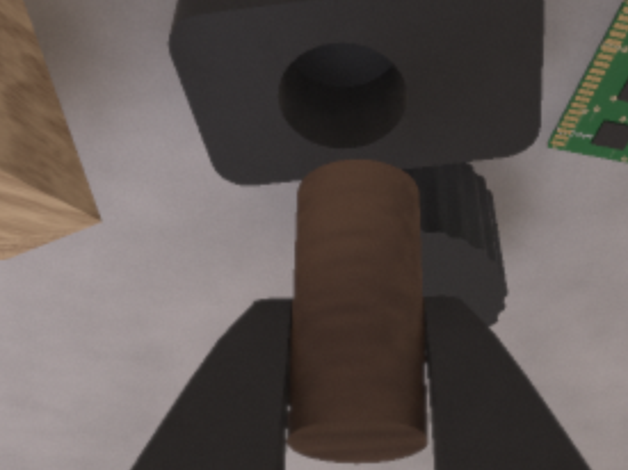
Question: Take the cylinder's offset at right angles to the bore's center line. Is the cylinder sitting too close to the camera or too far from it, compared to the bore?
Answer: Too far
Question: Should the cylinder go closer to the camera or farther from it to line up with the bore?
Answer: Closer
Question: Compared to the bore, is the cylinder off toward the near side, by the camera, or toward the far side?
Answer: Toward the far side, 2.6 mm.
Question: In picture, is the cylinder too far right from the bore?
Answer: Yes
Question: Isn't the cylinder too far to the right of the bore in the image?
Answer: Yes
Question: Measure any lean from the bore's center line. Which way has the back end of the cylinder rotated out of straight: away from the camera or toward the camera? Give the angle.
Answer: Away from the camera, 11°
